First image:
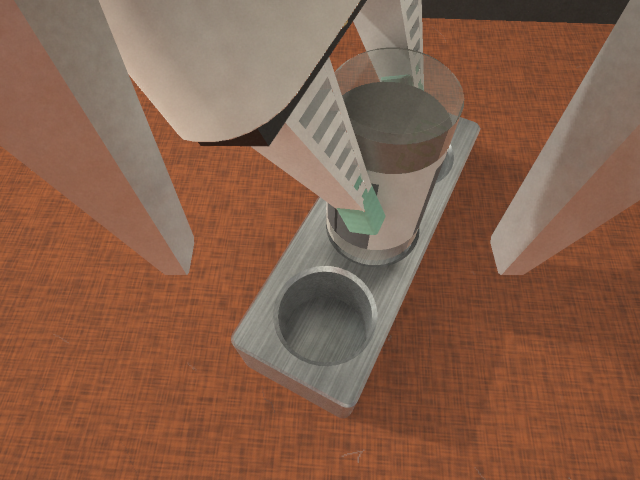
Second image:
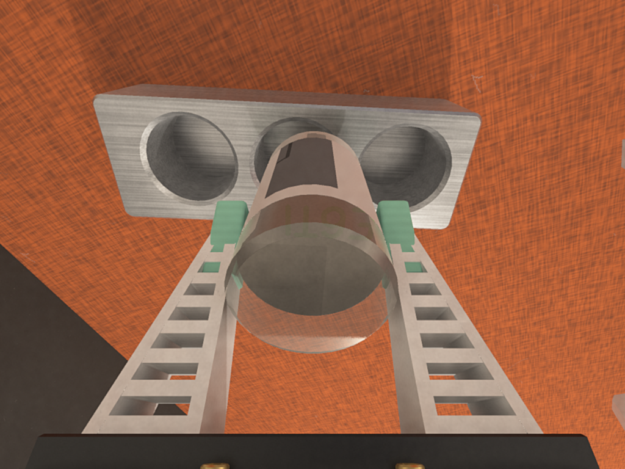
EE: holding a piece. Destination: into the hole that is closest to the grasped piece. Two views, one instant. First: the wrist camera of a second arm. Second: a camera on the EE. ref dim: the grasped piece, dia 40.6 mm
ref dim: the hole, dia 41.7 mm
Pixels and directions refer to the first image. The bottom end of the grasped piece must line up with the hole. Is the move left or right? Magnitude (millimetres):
0.8 mm right
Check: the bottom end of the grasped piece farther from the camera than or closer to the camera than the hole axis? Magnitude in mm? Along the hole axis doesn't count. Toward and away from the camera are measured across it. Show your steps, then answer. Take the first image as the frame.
The first image: leading end at (371, 221), hole at (372, 224)
The second image: leading end at (314, 177), hole at (297, 167)
Let g be the gap along the axis, d the offset away from the first image's camera, and s the offset to the right in the first image
s ≈ -0.8 mm
In the first image it looks 1.2 mm out along the axis: 0.52 g + 0.85 d = 1.2
In the second image it looks 7.8 mm across the axis (right is positive): -0.94 d - 0.35 s = 7.8
Solving: g = 15.4 mm, d = -8.0 mm
=> 8.0 mm closer
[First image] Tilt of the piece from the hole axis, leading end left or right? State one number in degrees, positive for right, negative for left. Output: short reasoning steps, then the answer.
Leading end at (371, 221)
50 mm back along its center line: (385, 145)
If it were straight, that would be at (387, 146)
The difference has a component of 1.9 px left
At about 2.92 px/mm, that's 1.9 / 2.92 = 0.7 mm
Its tail end leans asin(0.7 / 50) = 1° that way, so its leading end points right
=> +1
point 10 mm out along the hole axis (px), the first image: (374, 213)
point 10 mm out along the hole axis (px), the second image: (296, 175)
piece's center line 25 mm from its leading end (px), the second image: (313, 204)
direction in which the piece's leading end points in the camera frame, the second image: [0.01, -0.54, 0.84]
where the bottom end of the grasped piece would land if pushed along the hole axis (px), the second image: (314, 165)
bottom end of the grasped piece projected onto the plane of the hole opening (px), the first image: (368, 238)
